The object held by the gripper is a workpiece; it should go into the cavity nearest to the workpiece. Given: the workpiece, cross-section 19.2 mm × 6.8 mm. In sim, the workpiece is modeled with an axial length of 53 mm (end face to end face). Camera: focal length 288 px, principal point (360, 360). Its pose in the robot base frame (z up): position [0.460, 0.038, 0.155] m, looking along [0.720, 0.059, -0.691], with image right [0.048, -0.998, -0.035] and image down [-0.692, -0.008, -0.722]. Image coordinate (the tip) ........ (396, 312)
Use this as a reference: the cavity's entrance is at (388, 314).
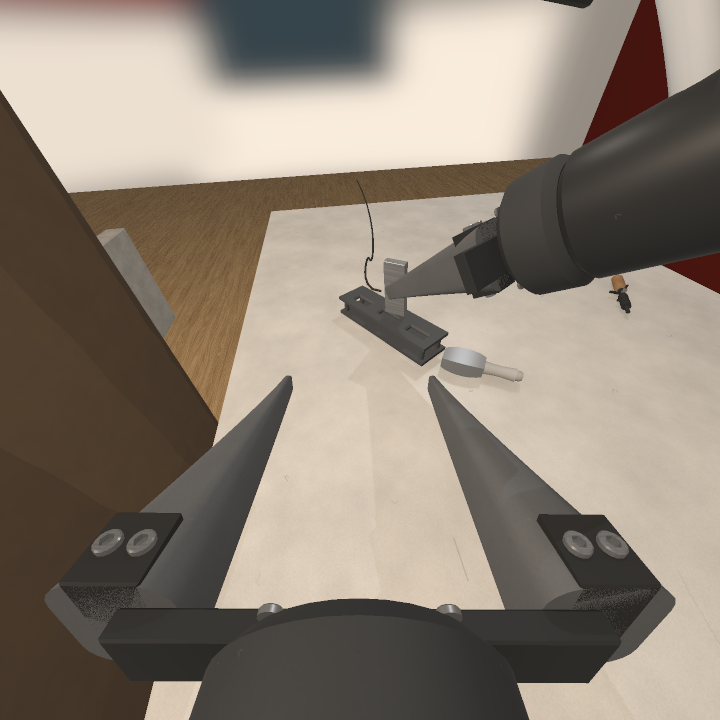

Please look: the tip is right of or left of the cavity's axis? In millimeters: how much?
right, 8 mm
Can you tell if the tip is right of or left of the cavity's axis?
right
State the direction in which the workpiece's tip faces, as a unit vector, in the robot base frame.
[0.06, -0.06, -1.00]
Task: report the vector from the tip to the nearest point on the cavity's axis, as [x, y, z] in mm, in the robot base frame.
[0.0, 7.6, 0.0]
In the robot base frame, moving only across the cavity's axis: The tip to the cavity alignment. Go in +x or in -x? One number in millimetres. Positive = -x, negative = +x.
0
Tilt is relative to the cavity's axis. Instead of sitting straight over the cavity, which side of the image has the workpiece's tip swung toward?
Right
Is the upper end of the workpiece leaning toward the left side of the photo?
Yes
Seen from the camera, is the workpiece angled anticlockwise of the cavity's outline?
Yes
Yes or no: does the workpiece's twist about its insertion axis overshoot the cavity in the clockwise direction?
No
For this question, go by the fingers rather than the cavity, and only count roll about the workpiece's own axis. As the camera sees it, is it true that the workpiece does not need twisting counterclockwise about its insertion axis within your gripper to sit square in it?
Yes
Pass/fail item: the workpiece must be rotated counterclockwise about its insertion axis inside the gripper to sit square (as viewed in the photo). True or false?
False
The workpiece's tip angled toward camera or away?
away
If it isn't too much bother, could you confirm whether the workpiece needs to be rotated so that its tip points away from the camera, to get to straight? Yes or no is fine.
No
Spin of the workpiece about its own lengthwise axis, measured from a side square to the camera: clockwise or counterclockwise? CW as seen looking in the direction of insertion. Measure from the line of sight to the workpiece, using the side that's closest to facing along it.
clockwise
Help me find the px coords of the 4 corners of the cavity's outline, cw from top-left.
(378, 312), (383, 309), (398, 317), (392, 320)
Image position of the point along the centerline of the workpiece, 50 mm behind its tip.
(395, 264)
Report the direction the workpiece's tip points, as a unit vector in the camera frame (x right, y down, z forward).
[0.10, 0.67, 0.73]
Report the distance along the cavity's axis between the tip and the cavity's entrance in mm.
3 mm
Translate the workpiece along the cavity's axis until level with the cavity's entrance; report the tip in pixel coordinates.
(395, 314)
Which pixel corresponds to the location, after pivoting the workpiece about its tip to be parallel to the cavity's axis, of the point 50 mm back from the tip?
(399, 262)
